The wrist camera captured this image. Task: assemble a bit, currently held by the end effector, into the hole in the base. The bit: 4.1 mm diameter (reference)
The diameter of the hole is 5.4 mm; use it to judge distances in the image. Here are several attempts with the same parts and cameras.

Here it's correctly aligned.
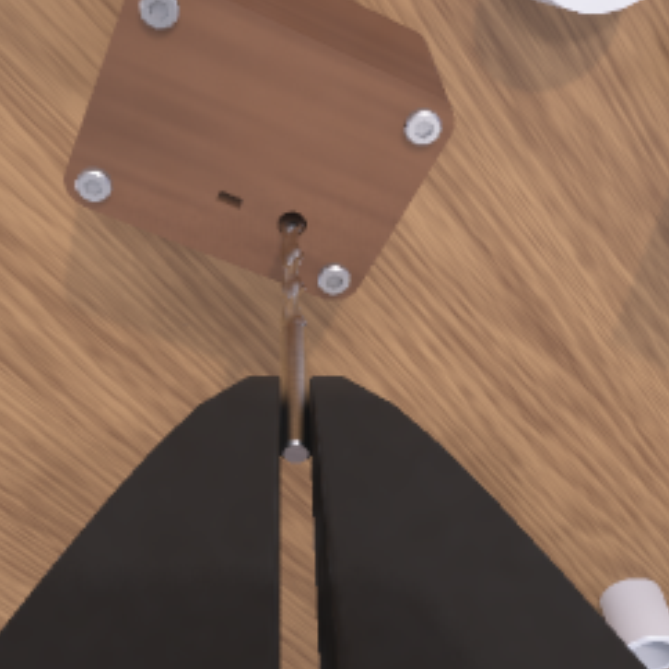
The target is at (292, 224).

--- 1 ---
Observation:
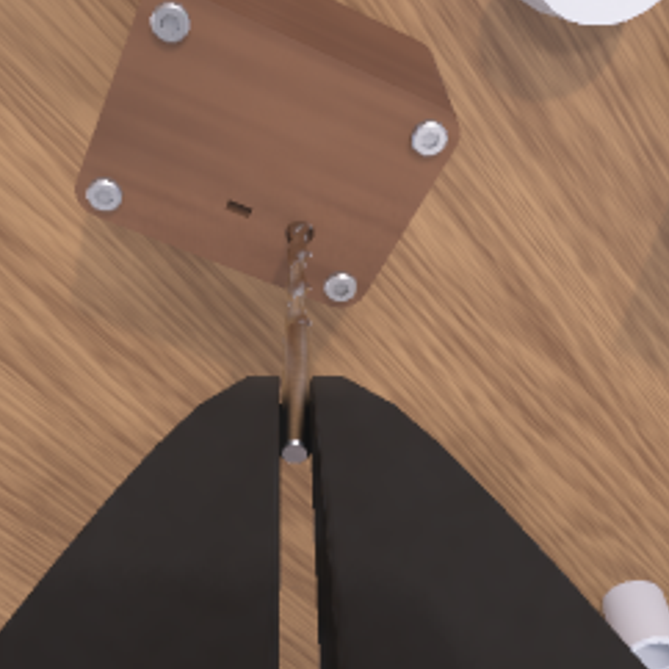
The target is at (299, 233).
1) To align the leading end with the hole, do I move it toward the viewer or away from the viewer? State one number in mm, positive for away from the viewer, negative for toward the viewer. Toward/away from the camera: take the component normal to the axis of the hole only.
2.5
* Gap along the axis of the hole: 1.3 mm

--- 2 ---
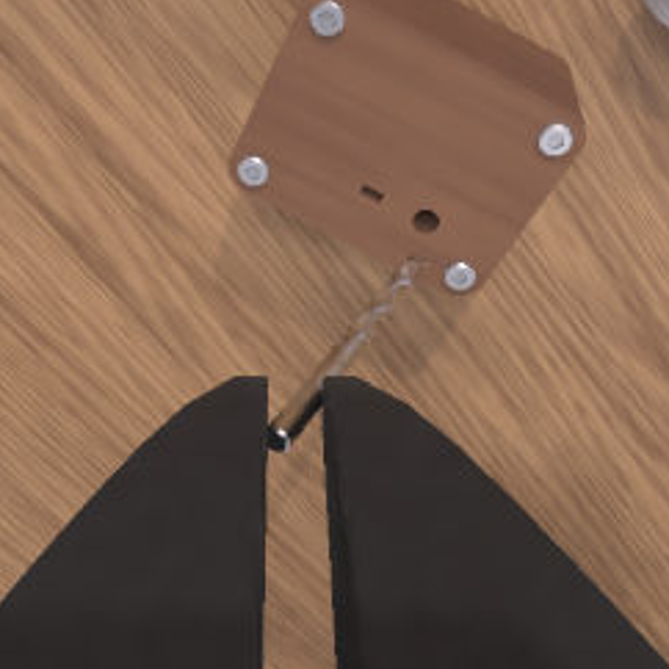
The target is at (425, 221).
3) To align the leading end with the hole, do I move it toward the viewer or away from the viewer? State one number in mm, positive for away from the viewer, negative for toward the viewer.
2.3
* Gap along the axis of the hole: 20.5 mm

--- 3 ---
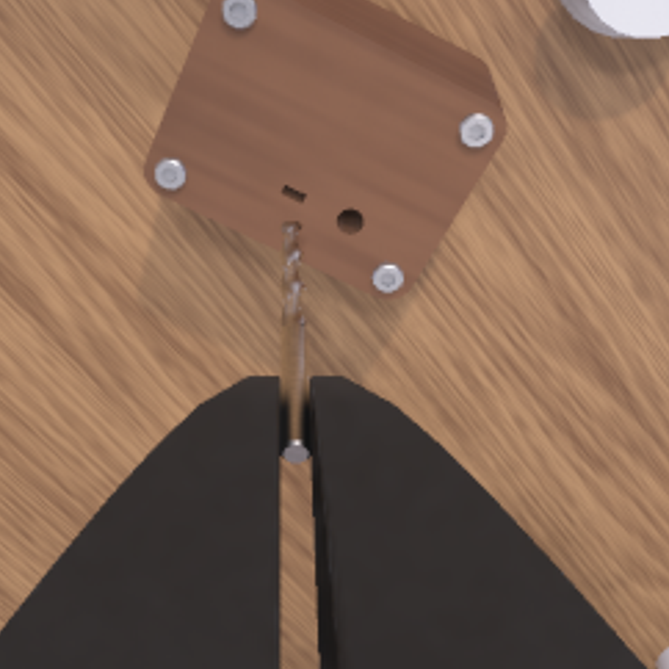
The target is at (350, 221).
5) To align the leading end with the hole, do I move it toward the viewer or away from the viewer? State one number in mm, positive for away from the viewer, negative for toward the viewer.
2.3
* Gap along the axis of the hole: 12.0 mm

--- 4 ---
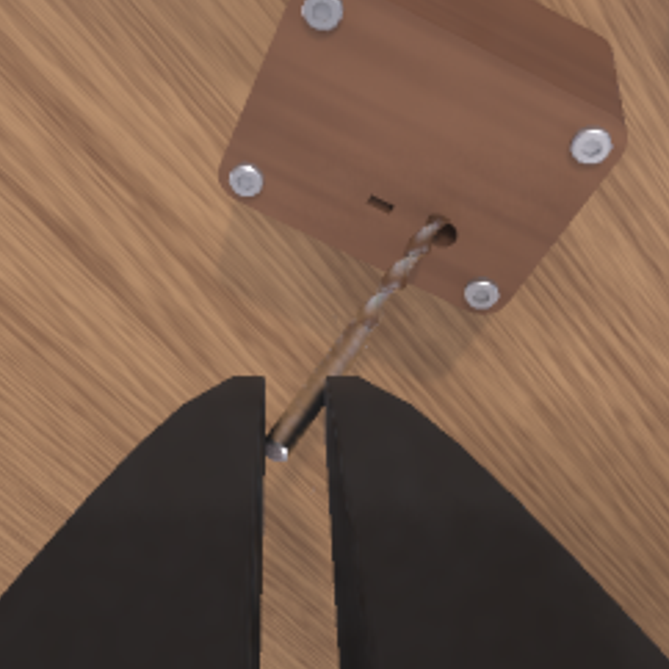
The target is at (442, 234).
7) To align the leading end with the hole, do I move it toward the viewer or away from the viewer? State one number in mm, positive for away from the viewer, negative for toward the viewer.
3.6
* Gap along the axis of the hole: 0.7 mm

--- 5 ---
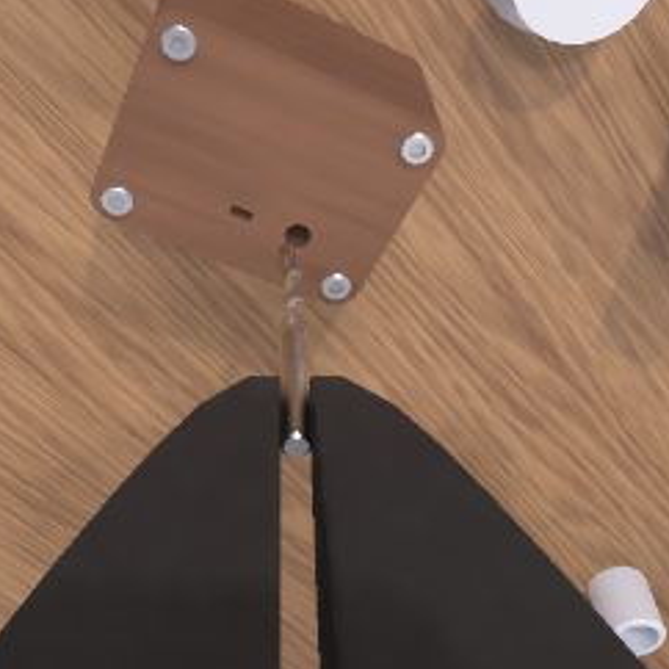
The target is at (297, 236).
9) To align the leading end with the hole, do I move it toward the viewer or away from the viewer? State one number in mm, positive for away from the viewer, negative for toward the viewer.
5.0
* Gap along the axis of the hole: 12.8 mm

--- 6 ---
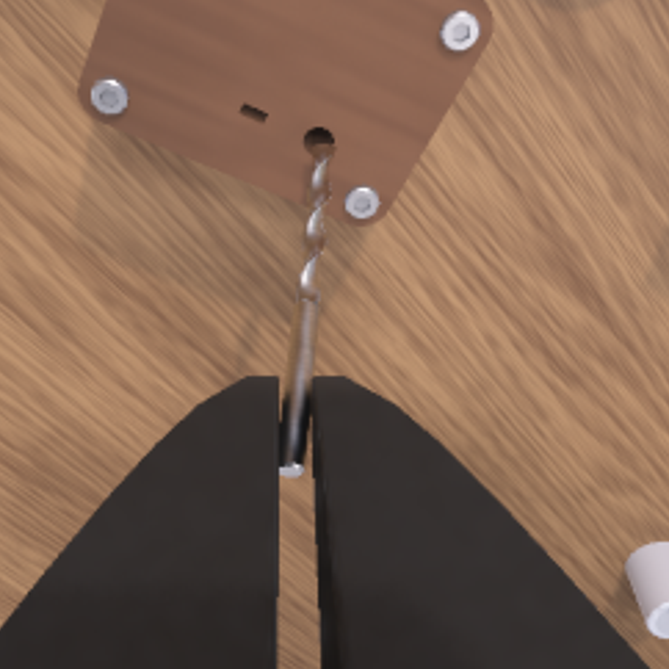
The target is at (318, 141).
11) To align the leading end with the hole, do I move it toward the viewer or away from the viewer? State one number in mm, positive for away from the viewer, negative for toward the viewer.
0.6
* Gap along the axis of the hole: 4.1 mm

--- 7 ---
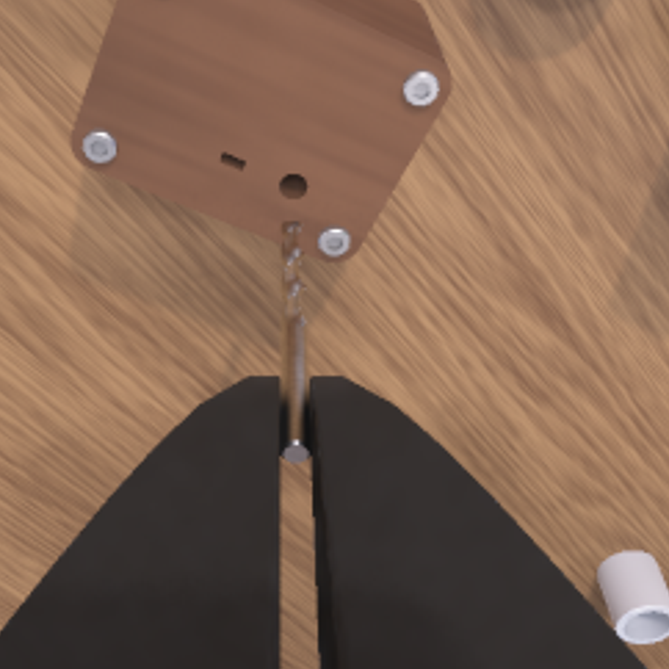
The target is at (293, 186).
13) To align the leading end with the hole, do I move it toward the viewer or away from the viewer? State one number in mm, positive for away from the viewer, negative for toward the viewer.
-3.9
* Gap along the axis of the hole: 7.7 mm
